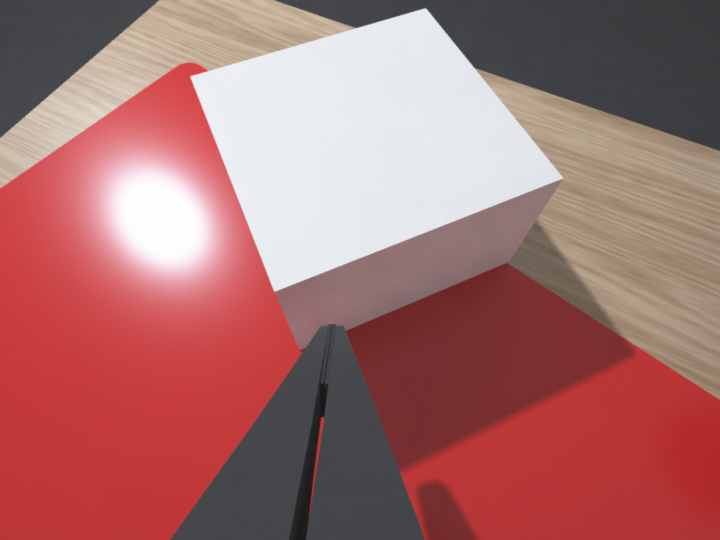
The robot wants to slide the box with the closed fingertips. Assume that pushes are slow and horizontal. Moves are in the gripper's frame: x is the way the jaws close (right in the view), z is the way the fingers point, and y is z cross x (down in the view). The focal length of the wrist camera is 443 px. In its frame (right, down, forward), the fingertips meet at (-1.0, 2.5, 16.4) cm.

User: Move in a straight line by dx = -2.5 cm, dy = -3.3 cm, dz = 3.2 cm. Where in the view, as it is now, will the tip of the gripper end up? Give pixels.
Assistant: (275, 231)

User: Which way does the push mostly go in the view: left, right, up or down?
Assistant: up

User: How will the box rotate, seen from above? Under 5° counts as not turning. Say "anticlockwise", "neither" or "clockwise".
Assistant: clockwise

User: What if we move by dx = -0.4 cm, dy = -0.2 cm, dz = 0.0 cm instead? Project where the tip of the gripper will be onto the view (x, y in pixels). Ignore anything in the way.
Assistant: (320, 333)

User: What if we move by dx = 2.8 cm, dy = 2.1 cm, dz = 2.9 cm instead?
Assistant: (400, 351)

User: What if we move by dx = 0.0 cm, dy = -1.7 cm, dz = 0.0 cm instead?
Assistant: (331, 293)
